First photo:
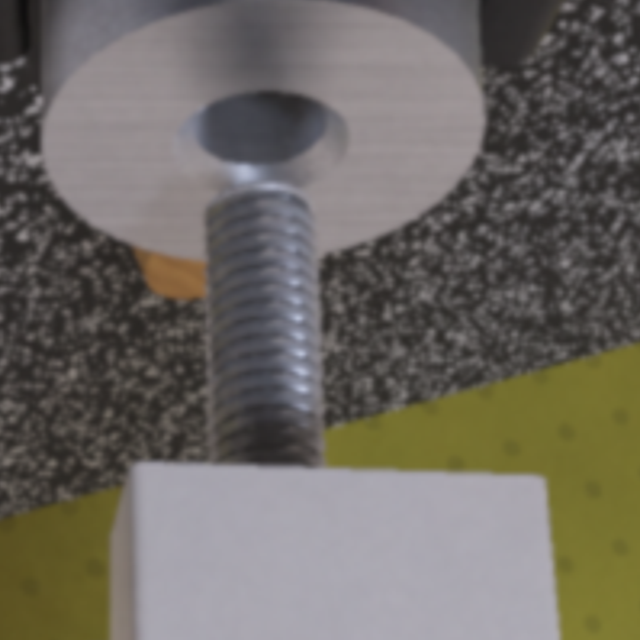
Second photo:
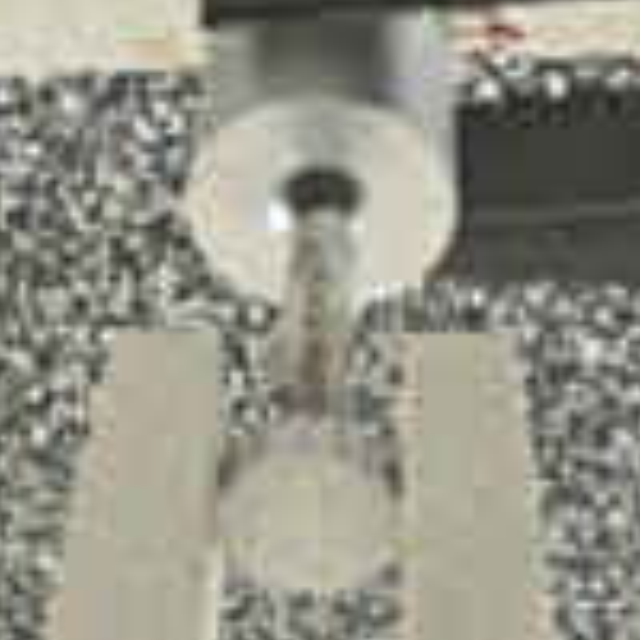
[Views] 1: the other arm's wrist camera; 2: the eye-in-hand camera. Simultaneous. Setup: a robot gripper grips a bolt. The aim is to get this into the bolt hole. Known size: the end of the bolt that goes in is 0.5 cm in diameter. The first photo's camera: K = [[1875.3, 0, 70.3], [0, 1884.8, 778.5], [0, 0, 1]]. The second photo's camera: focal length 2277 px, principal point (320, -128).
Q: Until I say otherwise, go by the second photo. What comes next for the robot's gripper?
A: It's lined up and straight, so push it straight in.
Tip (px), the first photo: (259, 210)
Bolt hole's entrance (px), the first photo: (260, 145)
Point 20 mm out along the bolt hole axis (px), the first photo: (273, 567)
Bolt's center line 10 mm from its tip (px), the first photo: (265, 419)
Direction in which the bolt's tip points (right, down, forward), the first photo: [0.00, -0.96, 0.27]
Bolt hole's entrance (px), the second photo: (320, 207)
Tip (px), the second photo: (323, 235)
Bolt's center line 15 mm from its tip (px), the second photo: (316, 382)
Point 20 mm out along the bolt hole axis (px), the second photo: (310, 401)
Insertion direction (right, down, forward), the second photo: [0.03, -0.51, 0.86]
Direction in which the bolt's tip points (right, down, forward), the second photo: [0.03, -0.50, 0.86]
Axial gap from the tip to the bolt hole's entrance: 3.5 mm
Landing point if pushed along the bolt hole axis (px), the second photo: (325, 205)
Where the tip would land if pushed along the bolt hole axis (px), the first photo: (257, 140)
